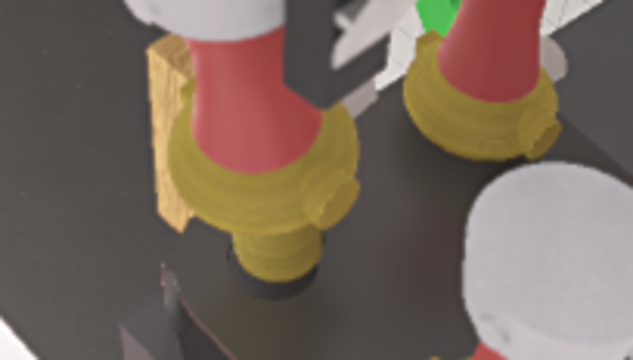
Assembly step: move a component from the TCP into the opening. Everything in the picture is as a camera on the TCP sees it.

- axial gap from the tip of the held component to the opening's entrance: 3 mm
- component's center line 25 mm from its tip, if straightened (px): (285, 154)
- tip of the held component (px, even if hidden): (279, 243)
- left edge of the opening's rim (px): (226, 258)
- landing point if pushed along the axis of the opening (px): (278, 253)
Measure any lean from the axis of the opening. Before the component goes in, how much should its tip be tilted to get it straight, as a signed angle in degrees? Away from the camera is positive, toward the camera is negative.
-7.4°
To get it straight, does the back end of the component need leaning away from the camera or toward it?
Away from the camera
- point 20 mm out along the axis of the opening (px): (276, 193)
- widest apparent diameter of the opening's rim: 91 px
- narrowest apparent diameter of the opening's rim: 75 px
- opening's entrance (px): (272, 261)
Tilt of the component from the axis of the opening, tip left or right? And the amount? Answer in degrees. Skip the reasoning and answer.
6.7° right
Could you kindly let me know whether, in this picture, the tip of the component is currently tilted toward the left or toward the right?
The tip is tilted toward the right.
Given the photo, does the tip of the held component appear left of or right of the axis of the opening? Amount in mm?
1 mm right
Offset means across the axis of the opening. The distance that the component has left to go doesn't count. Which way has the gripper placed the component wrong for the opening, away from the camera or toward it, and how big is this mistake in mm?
Away from the camera, 2 mm.
